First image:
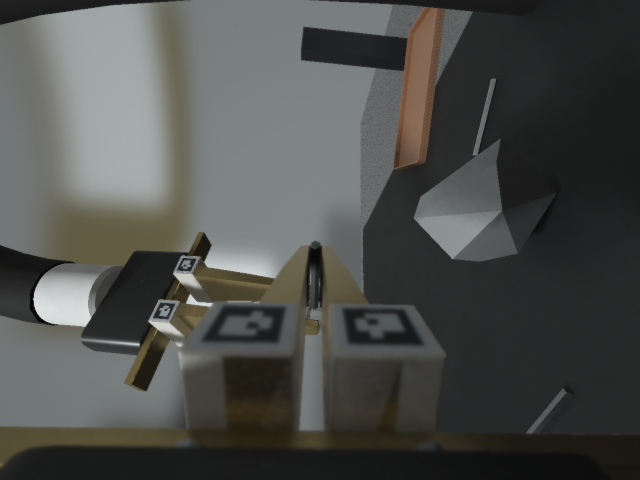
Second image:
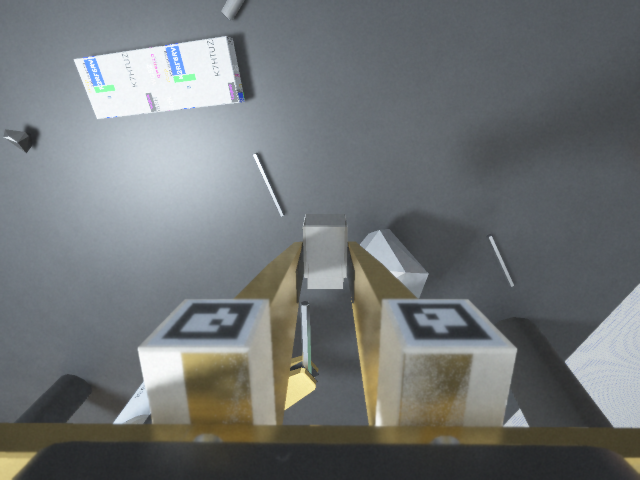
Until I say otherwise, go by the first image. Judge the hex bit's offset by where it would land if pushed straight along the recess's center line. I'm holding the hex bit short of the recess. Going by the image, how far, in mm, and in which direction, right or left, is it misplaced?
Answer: 5.7 mm, left
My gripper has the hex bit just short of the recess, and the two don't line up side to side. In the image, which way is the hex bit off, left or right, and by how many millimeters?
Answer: Left, 5.7 mm
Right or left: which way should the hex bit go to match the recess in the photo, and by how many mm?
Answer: Right, 5.7 mm
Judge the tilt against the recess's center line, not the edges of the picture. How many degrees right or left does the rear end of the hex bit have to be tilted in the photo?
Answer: 2° left.
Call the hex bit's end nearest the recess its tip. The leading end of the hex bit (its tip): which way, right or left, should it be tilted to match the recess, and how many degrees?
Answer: Right, 2°
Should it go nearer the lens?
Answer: No
